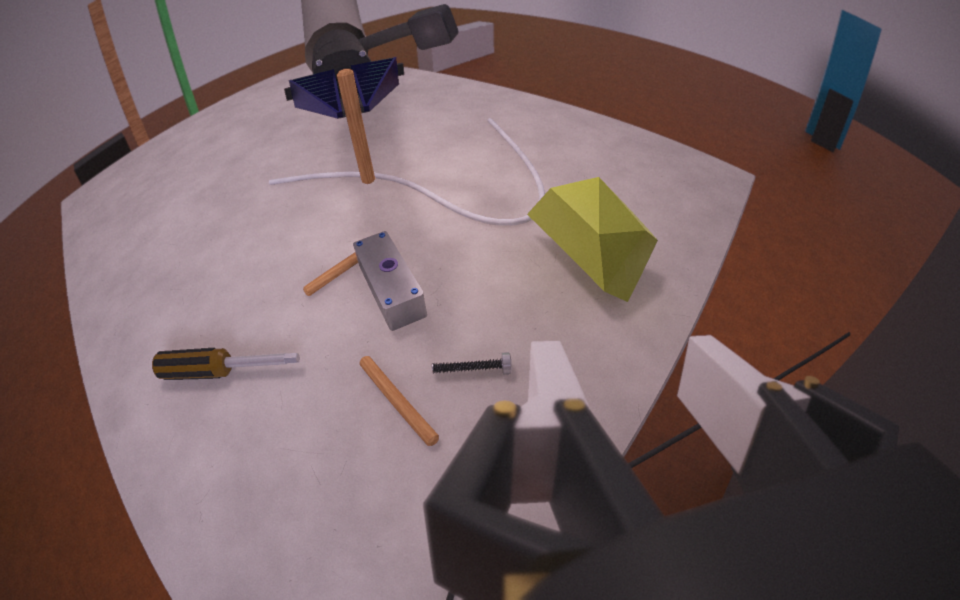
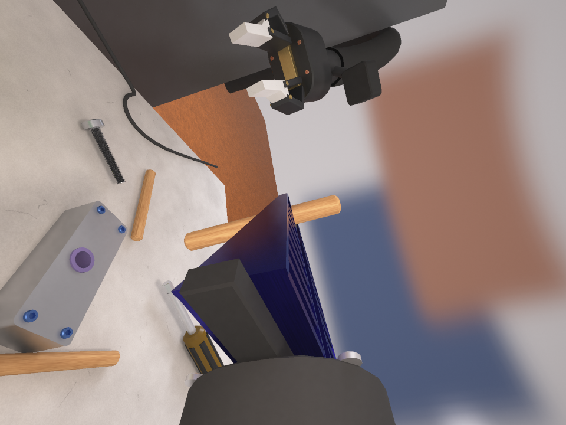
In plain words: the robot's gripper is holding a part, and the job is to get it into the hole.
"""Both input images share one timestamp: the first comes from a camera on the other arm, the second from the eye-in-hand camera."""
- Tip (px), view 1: (368, 181)
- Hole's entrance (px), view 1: (388, 264)
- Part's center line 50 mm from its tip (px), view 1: (354, 117)
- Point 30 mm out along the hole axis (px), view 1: (381, 234)
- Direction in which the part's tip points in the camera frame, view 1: [0.03, 0.63, 0.78]
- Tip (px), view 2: (187, 242)
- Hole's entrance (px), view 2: (83, 259)
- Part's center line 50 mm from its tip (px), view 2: (277, 219)
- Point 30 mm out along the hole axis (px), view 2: (126, 248)
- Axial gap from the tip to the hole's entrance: 71.5 mm
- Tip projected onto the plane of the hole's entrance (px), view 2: (74, 270)
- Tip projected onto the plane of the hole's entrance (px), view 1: (386, 257)
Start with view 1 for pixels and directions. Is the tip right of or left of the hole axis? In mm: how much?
Left, 0.4 mm
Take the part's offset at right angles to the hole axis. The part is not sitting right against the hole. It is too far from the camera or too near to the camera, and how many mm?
Too far from the camera, by 8.6 mm.
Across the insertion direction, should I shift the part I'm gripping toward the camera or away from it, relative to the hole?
I should shift it toward the camera.
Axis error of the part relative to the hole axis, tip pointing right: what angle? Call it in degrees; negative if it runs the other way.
+1
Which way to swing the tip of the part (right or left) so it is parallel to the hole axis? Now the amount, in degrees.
Left, 1 degree
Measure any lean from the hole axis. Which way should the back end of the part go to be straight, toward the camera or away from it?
Away from the camera, by 3°.
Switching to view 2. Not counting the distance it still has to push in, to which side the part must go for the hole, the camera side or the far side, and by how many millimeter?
To the far side, 7.1 mm.
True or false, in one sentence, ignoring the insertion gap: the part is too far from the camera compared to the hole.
False, it is not too far from the camera.
